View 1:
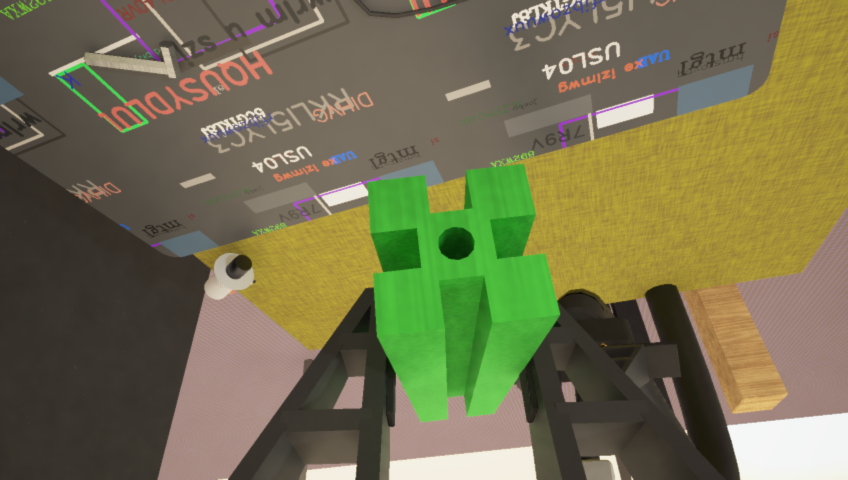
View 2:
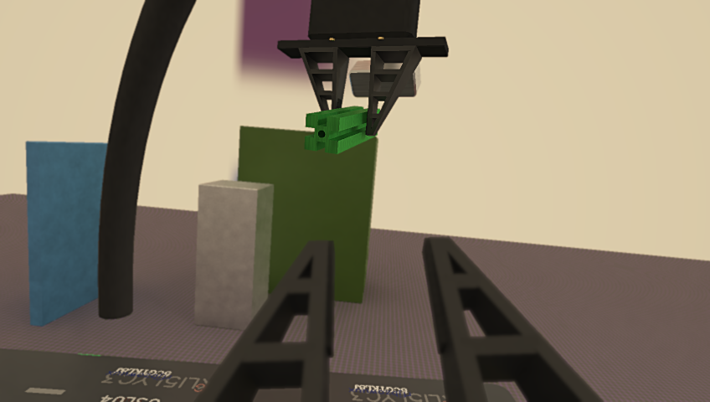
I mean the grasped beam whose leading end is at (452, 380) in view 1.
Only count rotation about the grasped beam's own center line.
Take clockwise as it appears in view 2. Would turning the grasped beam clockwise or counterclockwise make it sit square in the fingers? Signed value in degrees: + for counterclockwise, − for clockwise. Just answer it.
+5
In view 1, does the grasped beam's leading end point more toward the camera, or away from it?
Away
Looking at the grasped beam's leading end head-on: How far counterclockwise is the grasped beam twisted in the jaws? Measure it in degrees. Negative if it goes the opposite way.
-5
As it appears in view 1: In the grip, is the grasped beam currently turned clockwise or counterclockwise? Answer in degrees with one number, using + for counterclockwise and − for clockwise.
+5
